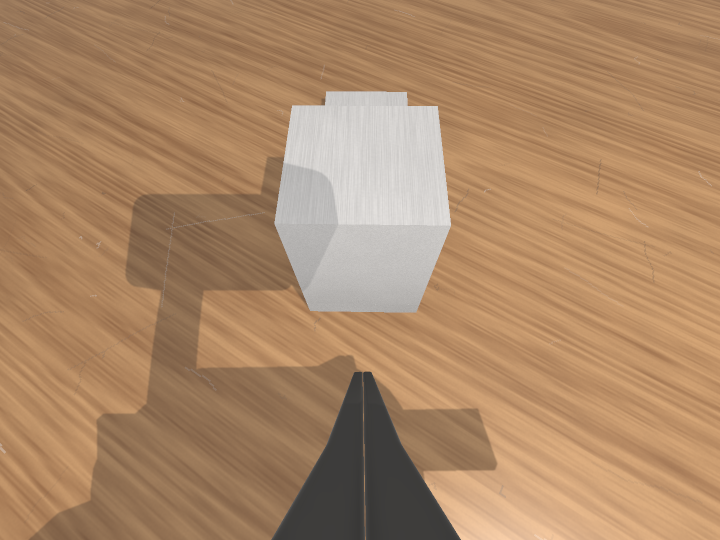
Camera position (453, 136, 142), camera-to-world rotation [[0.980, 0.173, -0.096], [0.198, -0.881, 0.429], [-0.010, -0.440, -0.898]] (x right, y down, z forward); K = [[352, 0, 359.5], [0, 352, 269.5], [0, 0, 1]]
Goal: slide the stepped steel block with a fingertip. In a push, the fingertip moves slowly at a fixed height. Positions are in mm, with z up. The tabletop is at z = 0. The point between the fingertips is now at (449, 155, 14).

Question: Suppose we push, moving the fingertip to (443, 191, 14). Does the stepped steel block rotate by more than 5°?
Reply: No

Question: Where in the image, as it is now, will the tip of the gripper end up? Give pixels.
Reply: (364, 283)

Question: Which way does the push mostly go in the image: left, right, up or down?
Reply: up

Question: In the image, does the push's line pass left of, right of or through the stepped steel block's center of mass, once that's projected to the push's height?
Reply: Through it

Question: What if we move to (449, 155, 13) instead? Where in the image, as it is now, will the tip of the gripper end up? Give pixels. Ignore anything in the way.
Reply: (363, 379)
